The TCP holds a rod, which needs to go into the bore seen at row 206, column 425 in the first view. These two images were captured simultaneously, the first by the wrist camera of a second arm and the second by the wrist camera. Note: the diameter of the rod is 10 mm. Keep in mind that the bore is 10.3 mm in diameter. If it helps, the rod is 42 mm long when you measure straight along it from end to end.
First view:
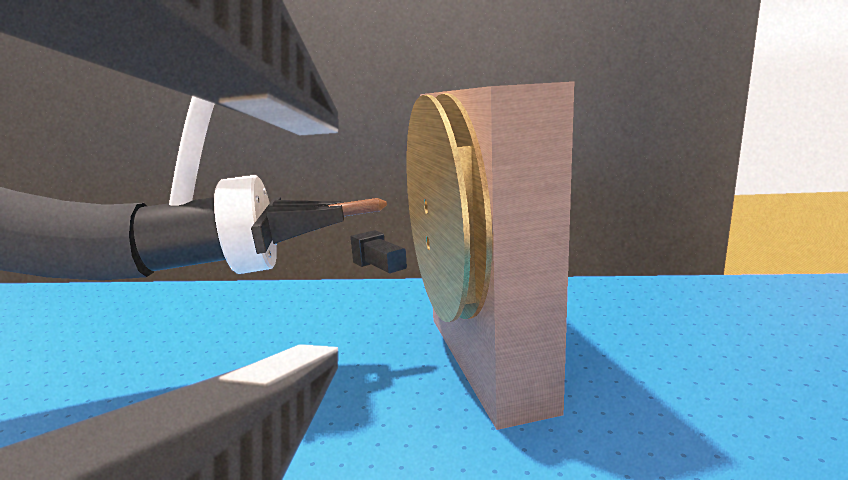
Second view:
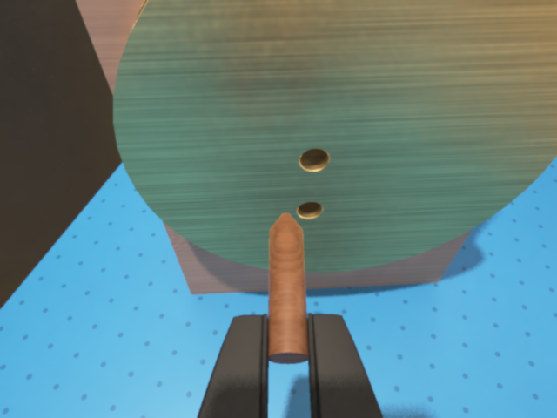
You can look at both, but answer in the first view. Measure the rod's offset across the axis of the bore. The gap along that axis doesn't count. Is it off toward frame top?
Yes

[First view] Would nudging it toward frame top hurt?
Yes

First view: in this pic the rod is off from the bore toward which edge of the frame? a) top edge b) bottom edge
a

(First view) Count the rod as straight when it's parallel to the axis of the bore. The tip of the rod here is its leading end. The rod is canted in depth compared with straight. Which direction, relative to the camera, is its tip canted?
Toward the camera

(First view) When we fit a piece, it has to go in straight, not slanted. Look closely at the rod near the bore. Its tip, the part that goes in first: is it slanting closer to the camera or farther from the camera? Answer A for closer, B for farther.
A

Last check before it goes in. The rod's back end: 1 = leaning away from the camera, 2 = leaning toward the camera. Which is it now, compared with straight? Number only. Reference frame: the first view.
1

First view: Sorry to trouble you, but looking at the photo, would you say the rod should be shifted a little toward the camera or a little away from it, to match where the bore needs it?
toward

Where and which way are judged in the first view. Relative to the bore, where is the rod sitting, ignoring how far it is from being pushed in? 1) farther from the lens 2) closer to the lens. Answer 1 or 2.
1

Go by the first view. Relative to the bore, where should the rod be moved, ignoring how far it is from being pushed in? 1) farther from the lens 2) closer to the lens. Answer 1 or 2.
2

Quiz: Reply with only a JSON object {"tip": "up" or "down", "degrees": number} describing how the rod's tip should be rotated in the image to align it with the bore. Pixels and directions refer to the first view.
{"tip": "down", "degrees": 2}

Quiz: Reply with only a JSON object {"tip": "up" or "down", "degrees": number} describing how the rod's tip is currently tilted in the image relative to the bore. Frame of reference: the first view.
{"tip": "up", "degrees": 2}

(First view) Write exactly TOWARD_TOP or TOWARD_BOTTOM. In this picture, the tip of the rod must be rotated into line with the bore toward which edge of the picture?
TOWARD_BOTTOM
